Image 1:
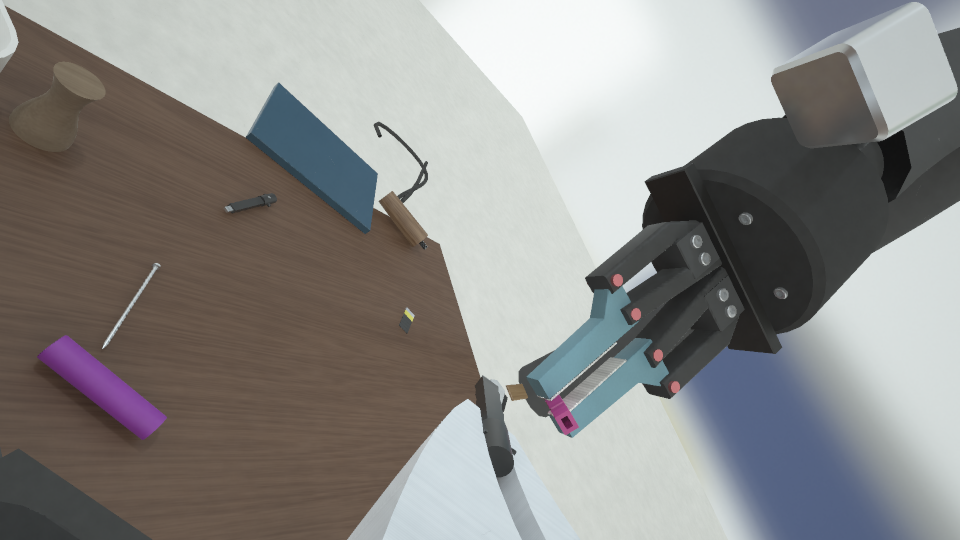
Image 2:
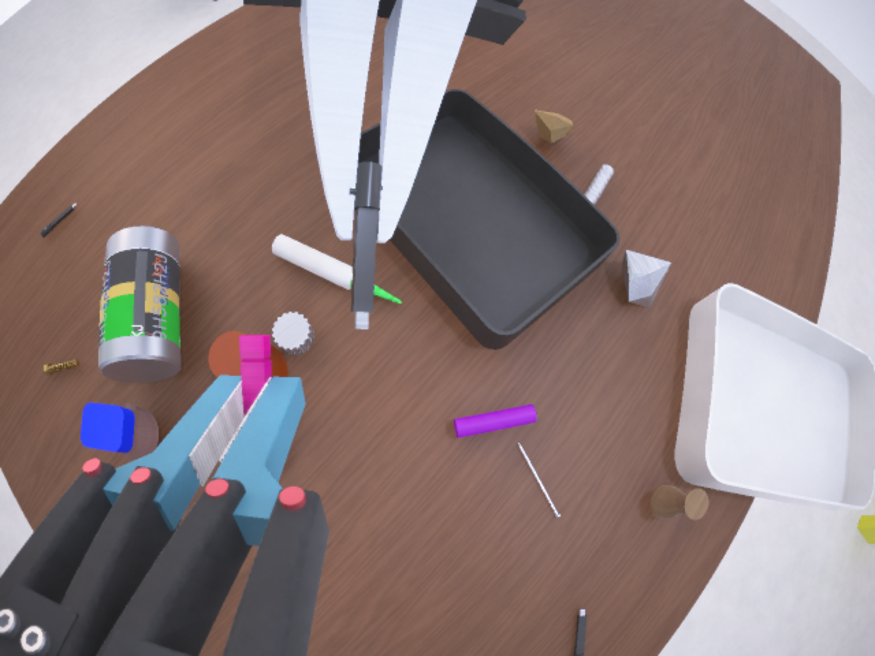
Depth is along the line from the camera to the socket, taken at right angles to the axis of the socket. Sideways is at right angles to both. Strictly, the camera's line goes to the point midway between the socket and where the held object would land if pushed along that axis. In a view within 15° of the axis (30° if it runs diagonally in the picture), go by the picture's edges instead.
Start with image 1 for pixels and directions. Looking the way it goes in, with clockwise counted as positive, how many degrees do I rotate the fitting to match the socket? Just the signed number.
+24

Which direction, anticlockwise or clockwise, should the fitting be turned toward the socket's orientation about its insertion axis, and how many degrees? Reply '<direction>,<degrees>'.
clockwise,24

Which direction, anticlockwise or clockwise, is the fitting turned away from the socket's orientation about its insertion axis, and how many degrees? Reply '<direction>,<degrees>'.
anticlockwise,24

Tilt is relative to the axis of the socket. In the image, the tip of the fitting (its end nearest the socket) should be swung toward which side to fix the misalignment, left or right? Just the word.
left

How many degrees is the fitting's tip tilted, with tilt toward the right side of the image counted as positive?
3°

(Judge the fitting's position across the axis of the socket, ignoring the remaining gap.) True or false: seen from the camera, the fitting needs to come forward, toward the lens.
False

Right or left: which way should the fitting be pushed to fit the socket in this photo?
It should be pushed to the right.

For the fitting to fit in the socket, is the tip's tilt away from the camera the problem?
Yes

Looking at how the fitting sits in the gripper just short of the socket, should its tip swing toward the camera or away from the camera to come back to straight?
Its tip should swing 2° toward the camera.
